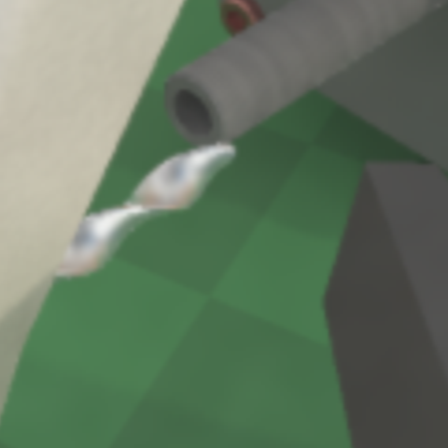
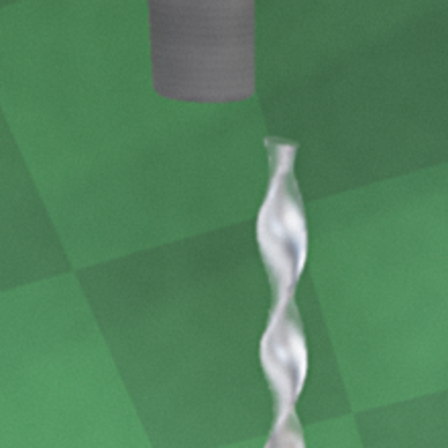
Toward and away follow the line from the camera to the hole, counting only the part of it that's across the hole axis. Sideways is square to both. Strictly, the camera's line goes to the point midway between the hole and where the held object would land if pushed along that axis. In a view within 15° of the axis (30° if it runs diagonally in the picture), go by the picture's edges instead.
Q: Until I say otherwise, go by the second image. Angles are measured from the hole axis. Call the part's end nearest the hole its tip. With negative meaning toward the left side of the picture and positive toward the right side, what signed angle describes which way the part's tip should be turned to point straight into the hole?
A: +2°
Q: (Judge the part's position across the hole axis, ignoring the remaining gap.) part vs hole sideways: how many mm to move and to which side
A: 7 mm, left
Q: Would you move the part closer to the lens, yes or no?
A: No
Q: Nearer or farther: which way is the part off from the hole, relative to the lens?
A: Nearer
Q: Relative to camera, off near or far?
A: Near
